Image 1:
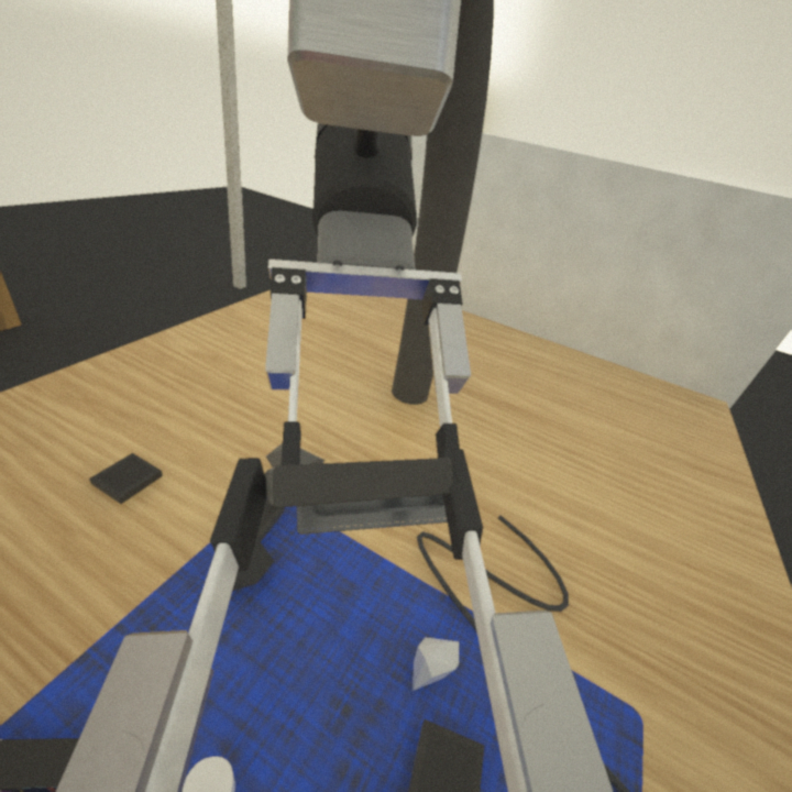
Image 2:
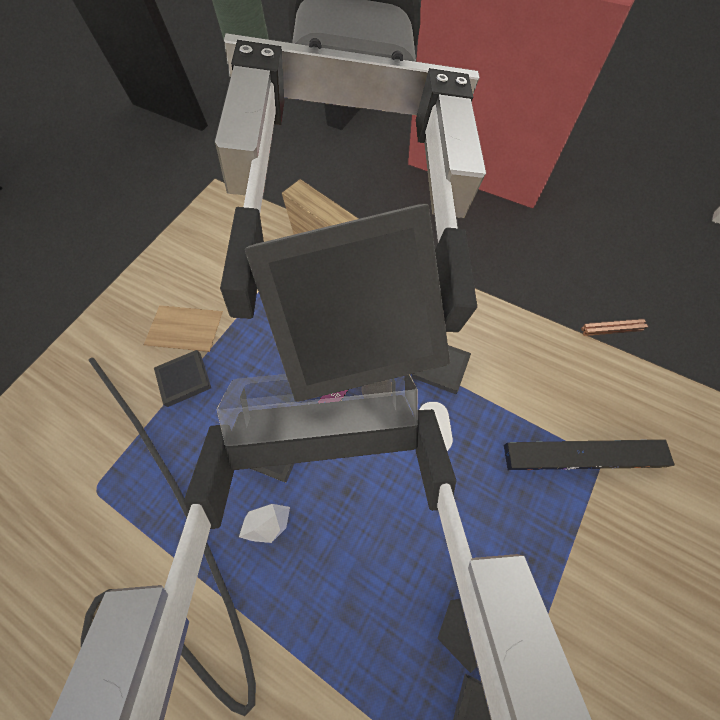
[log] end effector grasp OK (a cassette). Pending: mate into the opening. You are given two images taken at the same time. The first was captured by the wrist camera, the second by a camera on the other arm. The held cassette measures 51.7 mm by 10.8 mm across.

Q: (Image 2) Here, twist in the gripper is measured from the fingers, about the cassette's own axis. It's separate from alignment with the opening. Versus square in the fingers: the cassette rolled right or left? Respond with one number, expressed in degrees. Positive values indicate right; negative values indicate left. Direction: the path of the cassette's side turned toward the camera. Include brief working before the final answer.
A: Across its leading end, its midline runs from [295, 395] to [446, 358]
Square in the fingers, that would run from [295, 395] to [447, 358]
So it's rolled about 1° right
Answer: +1
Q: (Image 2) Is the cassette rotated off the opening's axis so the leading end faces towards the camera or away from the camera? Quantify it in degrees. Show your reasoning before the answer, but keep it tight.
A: If it were straight, the cassette would be seen about 65° from end-on
It's seen about 64° from end-on
Its rear end leans 65 - 64 = 1° towards the camera, so its leading end points away from the camera
Answer: away, 1°
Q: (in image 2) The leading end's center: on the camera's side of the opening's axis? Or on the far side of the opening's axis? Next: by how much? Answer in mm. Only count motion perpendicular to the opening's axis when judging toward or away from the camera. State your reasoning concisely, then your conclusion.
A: Leading end at [371, 376], opening at [318, 383]
Gap along the axis ≈ 4.1 mm
Pushed straight in, it lands at [371, 388]
Its miss has a component of 9.1 px towards the camera
Scale that way ≈ 1.26 px/mm
Offset = 9.1 / 1.26 = 7.2 mm
Answer: camera's side, 7.2 mm
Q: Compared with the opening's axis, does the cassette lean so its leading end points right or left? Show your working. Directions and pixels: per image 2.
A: Leading end at [371, 376]
30 mm back along its center line: [350, 289]
If it were straight, that would be at [365, 286]
The difference has a component of 15.3 px left
At about 3.31 px/mm, that's 15.3 / 3.31 = 4.6 mm
Its rear end leans asin(4.6 / 30) = 9° that way, so its leading end points right
Answer: right
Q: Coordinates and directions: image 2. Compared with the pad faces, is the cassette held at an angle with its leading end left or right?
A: right
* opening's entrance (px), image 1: [380, 496]
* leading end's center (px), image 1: [335, 480]
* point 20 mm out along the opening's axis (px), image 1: [388, 500]
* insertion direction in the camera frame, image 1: [-0.18, 0.17, 0.97]
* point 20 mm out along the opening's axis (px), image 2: [312, 329]
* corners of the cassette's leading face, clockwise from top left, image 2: [296, 388], [441, 352], [451, 364], [294, 403]
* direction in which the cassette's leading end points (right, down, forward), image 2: [0.22, 0.90, 0.39]
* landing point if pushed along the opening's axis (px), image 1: [334, 479]
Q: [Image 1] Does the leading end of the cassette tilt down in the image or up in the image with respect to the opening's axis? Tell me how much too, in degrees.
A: down, 1°
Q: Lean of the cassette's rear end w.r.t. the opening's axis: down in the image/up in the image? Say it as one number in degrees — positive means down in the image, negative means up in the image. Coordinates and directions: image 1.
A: -1
